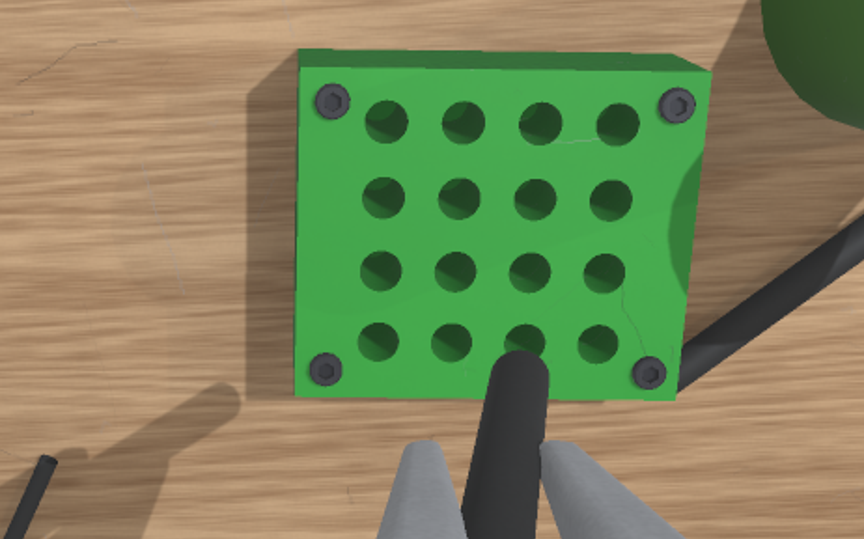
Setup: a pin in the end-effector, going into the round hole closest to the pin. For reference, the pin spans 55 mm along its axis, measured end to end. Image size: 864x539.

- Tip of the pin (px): (519, 378)
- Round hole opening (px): (459, 198)
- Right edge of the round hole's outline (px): (480, 198)
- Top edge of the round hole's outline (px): (460, 177)
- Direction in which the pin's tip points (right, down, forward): [0.20, -0.30, 0.93]
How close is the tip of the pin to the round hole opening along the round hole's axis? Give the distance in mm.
Can't tell exactly from nearly end-on: about 58 to 84 mm. A side view would help.
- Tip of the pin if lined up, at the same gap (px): (542, 348)
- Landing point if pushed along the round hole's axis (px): (444, 220)
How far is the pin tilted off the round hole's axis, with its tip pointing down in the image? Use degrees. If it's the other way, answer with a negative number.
1.3
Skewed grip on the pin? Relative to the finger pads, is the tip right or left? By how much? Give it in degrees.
Right, 11.8 deg
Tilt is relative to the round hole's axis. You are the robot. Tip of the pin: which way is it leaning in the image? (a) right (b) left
a
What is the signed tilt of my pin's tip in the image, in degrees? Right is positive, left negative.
12.0°
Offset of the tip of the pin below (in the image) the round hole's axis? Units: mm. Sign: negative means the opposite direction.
4
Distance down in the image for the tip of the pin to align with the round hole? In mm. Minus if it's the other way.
-4
